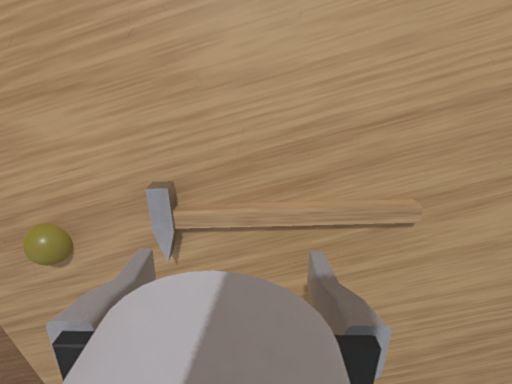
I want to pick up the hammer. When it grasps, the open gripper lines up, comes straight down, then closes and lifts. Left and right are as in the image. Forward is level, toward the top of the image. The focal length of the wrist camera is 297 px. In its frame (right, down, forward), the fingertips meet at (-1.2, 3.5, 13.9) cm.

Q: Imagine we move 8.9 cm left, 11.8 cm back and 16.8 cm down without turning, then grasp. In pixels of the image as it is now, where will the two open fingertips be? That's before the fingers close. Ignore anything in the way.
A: (136, 265) and (199, 266)

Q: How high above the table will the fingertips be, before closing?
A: 0.5 cm

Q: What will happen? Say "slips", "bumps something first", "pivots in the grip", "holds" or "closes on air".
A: closes on air

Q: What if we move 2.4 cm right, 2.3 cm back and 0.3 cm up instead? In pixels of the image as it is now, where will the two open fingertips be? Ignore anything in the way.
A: (206, 308) and (354, 311)

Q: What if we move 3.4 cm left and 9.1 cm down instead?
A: (147, 193) and (243, 195)

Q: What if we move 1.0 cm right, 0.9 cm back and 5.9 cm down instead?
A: (199, 224) and (308, 226)

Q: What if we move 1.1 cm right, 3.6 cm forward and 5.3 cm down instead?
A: (194, 160) and (316, 162)

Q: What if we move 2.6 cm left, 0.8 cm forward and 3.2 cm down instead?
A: (125, 218) and (253, 221)

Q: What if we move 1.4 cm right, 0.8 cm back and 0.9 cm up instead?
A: (182, 291) and (342, 293)

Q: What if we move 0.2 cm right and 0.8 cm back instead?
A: (160, 279) and (311, 281)

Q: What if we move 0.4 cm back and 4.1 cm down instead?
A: (176, 229) and (296, 232)
